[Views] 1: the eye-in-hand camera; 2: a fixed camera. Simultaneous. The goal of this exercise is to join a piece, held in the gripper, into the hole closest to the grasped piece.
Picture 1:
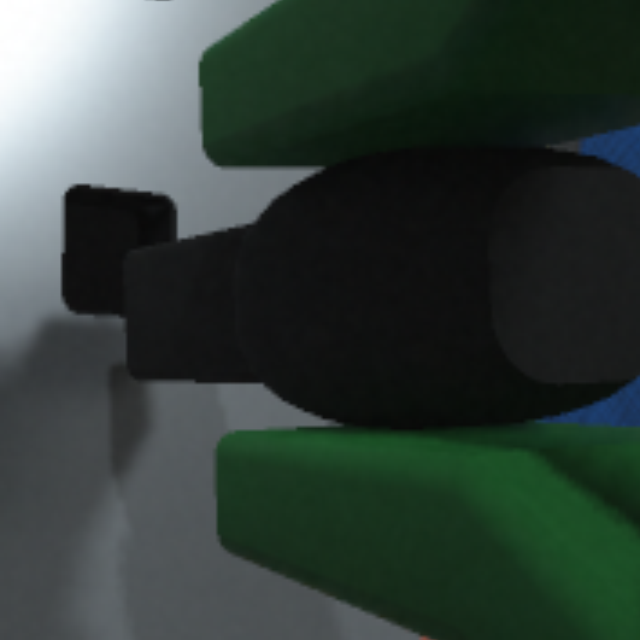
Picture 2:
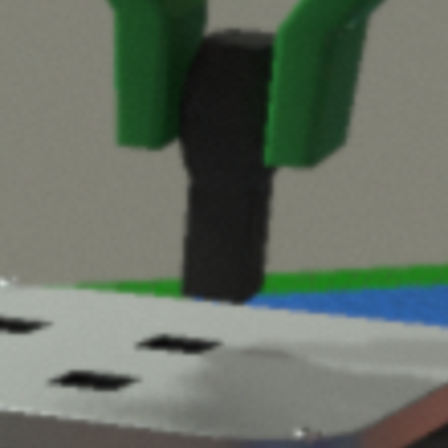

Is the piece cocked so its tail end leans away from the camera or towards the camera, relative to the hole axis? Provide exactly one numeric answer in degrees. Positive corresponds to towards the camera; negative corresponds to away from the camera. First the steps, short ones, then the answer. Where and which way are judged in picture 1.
If it were straight, the piece would be seen about 34° from end-on
It's seen about 29° from end-on
Its tail end leans 34 - 29 = 5° towards the camera, so its tip points away from the camera
=> 5
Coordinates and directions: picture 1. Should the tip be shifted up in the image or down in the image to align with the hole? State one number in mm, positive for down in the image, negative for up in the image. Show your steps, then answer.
Tip at (181,314), hole at (120,252)
Gap along the axis ≈ 9.9 mm
Pushed straight in, it lands at (126,324)
Its miss has a component of 71.3 px down in the image
Scale that way ≈ 9.74 px/mm
Offset = 71.3 / 9.74 = 7.3 mm
=> -7.3
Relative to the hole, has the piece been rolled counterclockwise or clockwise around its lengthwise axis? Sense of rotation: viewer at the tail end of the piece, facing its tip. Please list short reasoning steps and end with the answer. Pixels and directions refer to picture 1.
Across its tip, its midline runs from (179,252) to (184,376)
Matched to the hole, that would run from (184,252) to (179,376)
So it's rolled about 5° counterclockwise
=> counterclockwise
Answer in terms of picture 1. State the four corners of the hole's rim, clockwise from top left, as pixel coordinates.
(66,186), (174,198), (173,317), (64,309)
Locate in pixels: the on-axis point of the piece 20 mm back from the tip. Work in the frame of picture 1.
(310,301)
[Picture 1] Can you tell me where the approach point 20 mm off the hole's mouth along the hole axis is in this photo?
(240,215)
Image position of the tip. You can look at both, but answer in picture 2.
(221,293)
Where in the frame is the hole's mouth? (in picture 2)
(178,344)
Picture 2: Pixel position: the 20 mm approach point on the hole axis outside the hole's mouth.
(184,233)
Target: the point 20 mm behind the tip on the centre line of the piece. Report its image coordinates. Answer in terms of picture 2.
(231,183)
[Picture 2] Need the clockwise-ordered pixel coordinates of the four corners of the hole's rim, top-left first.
(132,346), (161,334), (225,341), (196,354)
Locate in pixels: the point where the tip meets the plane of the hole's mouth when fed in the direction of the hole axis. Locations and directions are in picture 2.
(218,347)
